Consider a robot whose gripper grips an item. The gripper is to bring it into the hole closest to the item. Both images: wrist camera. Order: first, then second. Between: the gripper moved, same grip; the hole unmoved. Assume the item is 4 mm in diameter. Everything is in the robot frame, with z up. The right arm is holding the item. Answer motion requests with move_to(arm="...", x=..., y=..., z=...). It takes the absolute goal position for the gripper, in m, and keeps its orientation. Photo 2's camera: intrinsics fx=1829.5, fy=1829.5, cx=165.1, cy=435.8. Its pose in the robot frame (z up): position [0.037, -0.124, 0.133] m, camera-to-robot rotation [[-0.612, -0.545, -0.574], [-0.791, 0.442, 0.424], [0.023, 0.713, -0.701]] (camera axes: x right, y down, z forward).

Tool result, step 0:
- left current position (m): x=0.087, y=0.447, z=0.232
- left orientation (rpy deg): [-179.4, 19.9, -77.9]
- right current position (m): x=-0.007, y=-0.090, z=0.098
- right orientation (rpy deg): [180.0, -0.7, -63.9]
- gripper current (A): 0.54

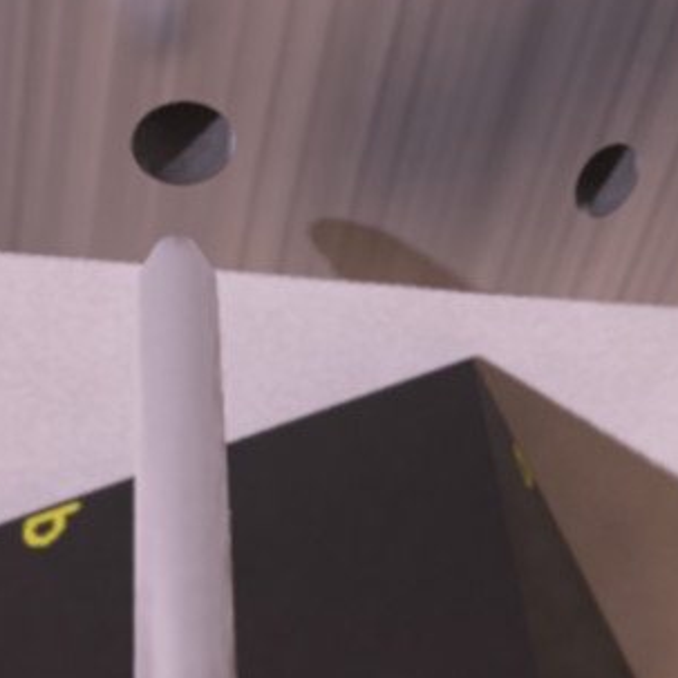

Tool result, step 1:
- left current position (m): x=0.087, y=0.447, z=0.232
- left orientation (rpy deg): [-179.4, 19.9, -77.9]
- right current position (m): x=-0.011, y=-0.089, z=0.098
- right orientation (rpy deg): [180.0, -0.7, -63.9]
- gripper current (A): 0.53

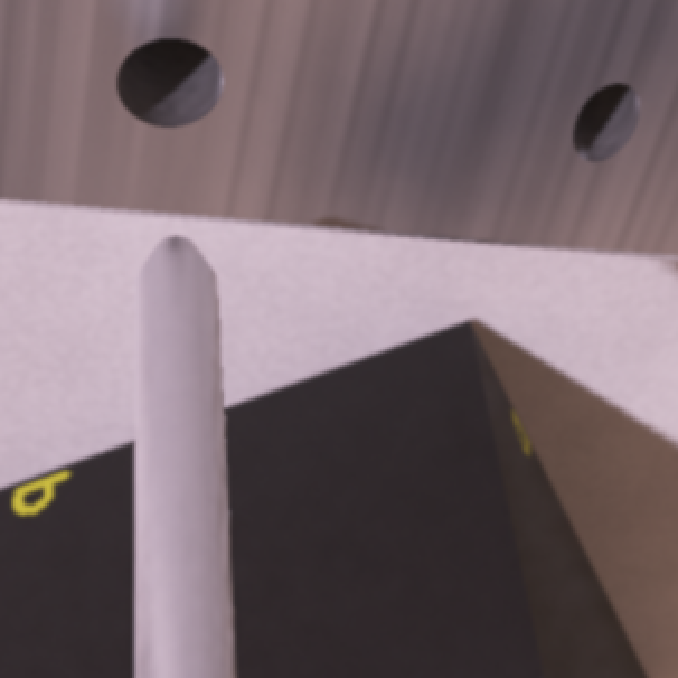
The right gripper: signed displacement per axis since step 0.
x=-0.004, y=0.001, z=0.000

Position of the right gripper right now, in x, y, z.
x=-0.011, y=-0.089, z=0.098

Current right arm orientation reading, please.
[180.0, -0.7, -63.9]
